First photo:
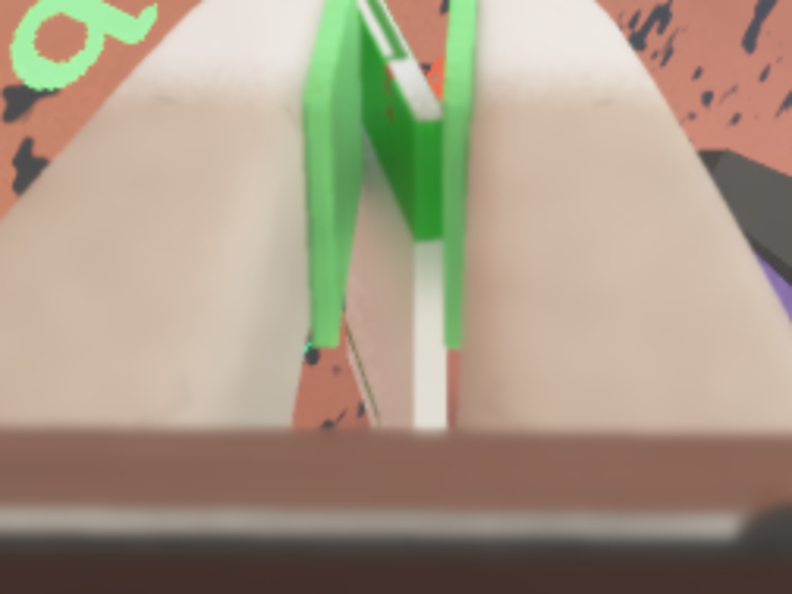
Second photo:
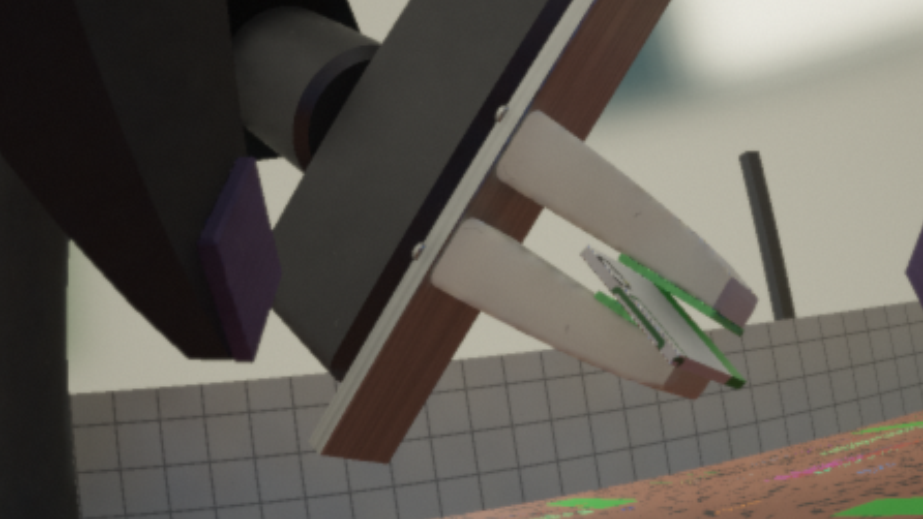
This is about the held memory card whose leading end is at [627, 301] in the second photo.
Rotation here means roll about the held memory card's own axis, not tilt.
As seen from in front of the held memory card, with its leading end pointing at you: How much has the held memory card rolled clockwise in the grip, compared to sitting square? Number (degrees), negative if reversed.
15

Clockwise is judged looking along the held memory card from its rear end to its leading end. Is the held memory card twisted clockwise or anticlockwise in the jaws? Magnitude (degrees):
15° anticlockwise

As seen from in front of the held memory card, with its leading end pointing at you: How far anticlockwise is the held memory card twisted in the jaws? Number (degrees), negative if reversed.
-15
